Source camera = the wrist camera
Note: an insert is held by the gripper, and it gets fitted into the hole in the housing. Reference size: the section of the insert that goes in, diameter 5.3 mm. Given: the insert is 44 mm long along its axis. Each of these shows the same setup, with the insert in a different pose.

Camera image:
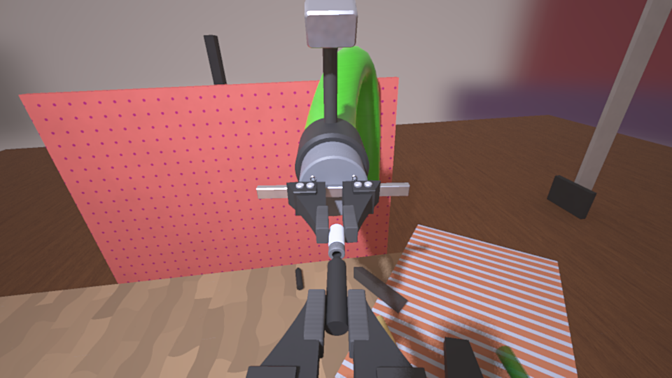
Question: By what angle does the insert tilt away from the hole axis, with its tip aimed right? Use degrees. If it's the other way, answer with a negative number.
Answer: 0
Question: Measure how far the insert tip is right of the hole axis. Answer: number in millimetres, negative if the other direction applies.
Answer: 0
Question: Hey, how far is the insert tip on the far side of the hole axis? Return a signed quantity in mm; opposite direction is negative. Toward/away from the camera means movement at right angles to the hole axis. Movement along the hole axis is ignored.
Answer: 0
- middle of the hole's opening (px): x=336, y=254
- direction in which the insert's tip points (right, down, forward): [0.01, -0.50, 0.87]

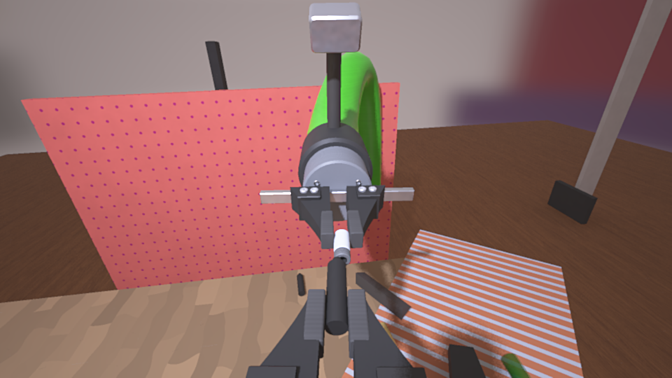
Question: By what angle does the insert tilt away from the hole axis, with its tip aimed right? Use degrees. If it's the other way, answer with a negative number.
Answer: 0
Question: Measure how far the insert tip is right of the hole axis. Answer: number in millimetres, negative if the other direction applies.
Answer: -3
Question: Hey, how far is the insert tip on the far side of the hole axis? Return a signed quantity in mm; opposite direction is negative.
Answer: -1
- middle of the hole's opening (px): x=342, y=260
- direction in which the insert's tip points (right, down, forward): [0.01, -0.48, 0.88]
